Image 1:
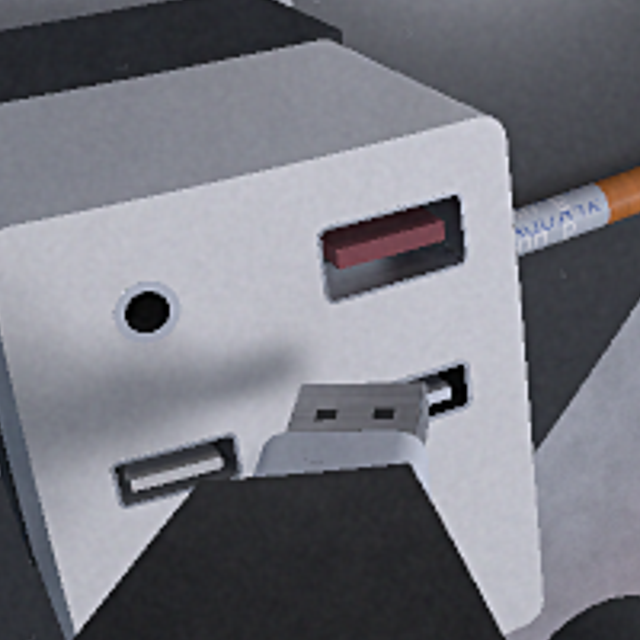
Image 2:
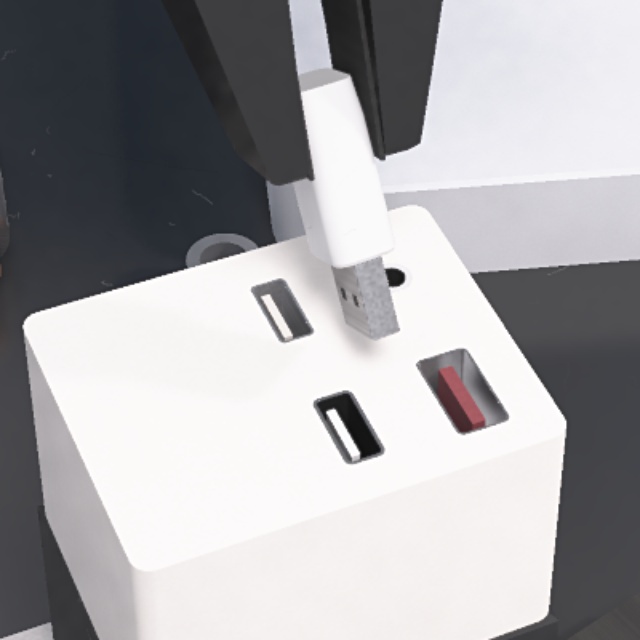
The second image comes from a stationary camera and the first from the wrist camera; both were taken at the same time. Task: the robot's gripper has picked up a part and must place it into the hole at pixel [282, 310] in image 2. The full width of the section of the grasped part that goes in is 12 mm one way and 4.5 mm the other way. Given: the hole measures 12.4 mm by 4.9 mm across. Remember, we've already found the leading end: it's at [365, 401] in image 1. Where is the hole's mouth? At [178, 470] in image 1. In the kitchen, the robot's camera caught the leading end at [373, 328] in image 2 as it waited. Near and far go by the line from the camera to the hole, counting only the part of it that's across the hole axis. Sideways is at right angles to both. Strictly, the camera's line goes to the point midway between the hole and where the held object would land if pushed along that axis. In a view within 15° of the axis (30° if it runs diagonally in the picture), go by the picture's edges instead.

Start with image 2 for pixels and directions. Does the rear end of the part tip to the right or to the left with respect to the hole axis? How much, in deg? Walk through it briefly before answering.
Leading end at [373, 328]
30 mm back along its center line: [324, 134]
If it were straight, that would be at [375, 176]
The difference has a component of 50.4 px to the left
At about 7.09 px/mm, that's 50.4 / 7.09 = 7.1 mm
Its rear end leans asin(7.1 / 30) = 14° that way, so its leading end points to the right
Answer: 14° left
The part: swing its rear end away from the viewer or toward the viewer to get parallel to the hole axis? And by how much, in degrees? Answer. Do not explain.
29° toward
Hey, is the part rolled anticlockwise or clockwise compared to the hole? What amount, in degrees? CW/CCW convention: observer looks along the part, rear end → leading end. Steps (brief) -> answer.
Across its leading end, its midline runs from [358, 333] to [386, 323]
Matched to the hole, that would run from [358, 333] to [386, 323]
So it's rolled about 0°
Answer: 0°
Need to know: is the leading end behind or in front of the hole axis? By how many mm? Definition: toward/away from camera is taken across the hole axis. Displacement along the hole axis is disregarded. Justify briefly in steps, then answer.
Image 2: leading end at [373, 328], hole at [282, 310]
Image 1: leading end at [365, 401], hole at [178, 470]
Let g be the gap along the axis, d the offset away from image 2's camera, and s the offset to the right in image 2
s ≈ 13.6 mm
In image 2 it looks -3.0 mm out along the axis: 0.7 g + 0.71 d - 0.02 s = -3.0
In image 1 it looks 3.2 mm out along the axis: 0.55 g - 0.53 d - 0.65 s = 3.2
Solving: g = 9.3 mm, d = -13.0 mm
Answer: 13.0 mm in front
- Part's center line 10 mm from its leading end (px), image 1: [351, 460]
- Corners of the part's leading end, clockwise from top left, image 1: [300, 382], [426, 380], [430, 418], [306, 421]
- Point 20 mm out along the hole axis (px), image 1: [243, 574]
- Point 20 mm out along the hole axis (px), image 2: [280, 214]
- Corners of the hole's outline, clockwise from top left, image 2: [252, 288], [282, 279], [312, 332], [282, 341]
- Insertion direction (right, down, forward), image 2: [-0.04, 0.75, 0.66]
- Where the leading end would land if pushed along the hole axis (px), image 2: [372, 372]
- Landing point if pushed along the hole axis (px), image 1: [328, 363]
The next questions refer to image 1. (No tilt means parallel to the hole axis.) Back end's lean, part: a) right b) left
b
